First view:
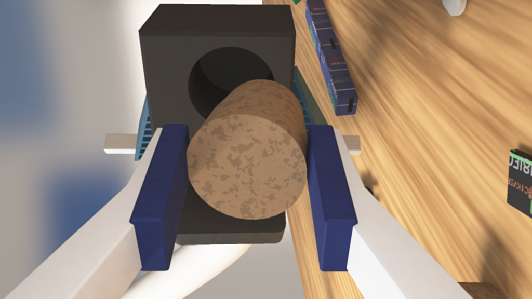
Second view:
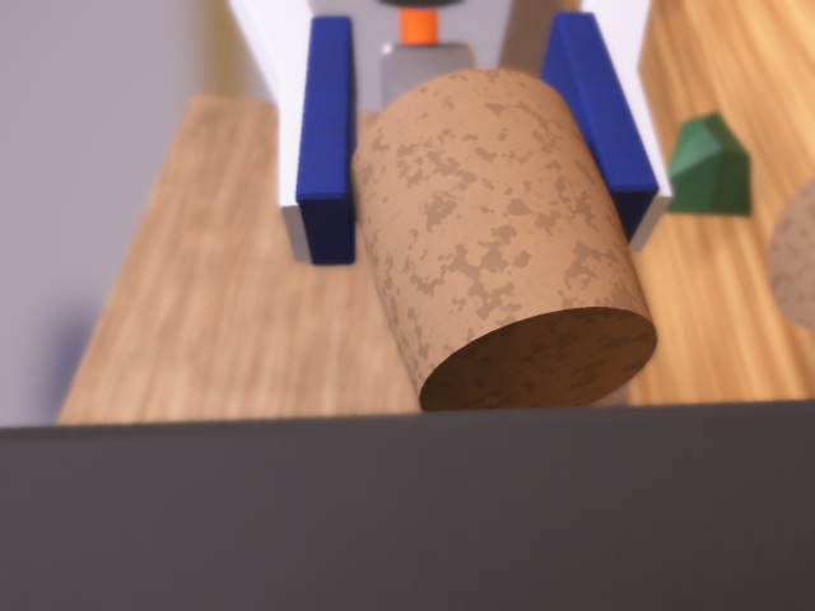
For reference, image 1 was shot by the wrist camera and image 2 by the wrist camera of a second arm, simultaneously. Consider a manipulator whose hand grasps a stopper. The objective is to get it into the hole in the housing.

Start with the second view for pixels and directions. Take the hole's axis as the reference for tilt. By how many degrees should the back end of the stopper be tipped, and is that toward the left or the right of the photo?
8°, toward the right.

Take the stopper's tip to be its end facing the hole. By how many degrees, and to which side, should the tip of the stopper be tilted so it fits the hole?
8° to the left

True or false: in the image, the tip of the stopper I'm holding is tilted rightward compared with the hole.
True

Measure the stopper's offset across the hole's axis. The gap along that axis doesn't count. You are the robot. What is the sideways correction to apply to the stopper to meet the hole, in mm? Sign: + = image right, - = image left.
-10.9 mm

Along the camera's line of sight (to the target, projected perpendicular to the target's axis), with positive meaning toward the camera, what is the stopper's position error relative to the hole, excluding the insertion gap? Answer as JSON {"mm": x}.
{"mm": 1.2}

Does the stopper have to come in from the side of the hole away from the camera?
No

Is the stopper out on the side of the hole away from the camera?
No
